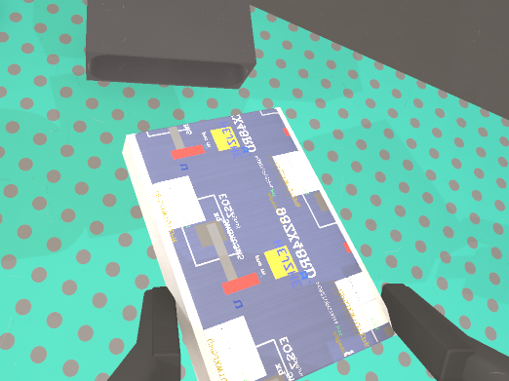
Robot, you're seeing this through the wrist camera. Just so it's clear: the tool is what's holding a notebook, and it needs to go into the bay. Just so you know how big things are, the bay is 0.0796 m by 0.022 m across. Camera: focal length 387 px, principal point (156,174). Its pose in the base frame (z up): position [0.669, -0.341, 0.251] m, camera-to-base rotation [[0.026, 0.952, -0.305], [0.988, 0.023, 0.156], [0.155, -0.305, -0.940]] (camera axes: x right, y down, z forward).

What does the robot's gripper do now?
Swing the notebook's rear end 17.3 deg left and 3.2 deg to the far side, pivoting on its leading end. Twist it 3.8 deg counterclockwise, as seen from its rear end. Shift the notebook 15 mm left and 11 mm to the far side. Then push it straight in.

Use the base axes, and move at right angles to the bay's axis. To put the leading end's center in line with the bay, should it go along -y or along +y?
-y

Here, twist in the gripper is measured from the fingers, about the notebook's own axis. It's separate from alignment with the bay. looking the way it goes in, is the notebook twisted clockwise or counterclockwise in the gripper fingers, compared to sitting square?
clockwise

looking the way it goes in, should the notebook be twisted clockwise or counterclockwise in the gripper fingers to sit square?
counterclockwise

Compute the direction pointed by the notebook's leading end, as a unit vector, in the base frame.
[-0.95, -0.27, -0.13]

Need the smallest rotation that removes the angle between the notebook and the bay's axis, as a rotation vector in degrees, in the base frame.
[0, 7, -16]

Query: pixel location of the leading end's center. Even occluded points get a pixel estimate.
(204,129)

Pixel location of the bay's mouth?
(169,72)

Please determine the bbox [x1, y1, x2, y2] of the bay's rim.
[88, 54, 247, 86]

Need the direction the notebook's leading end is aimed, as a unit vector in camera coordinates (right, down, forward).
[-0.32, -0.88, 0.37]

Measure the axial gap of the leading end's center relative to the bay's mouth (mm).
37

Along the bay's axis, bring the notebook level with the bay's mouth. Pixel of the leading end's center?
(199,57)

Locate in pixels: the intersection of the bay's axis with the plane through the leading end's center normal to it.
(172,140)

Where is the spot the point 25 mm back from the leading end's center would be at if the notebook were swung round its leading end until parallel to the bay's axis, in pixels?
(208,183)
